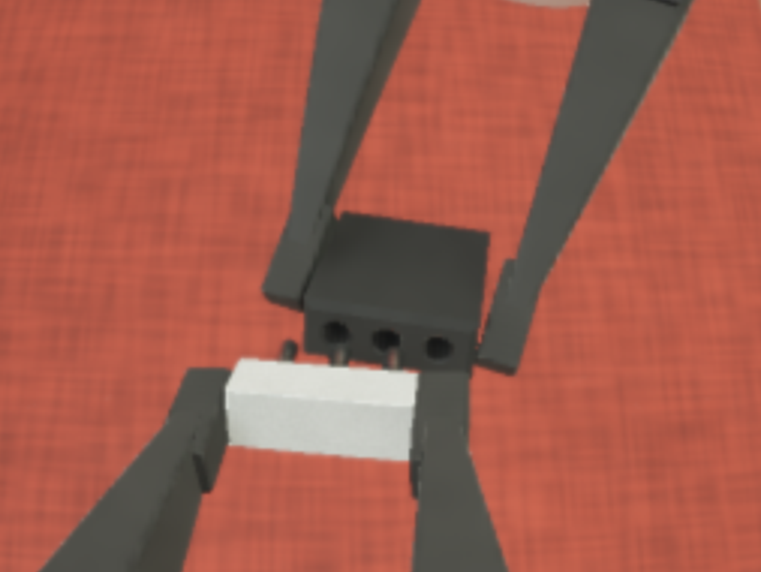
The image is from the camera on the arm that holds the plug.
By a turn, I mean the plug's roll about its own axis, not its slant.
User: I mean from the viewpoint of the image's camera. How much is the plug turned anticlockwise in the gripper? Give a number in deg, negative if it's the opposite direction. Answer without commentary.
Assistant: -4
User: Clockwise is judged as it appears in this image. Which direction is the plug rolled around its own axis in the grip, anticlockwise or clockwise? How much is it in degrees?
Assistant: 4° clockwise
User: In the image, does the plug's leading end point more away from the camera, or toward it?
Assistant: Away
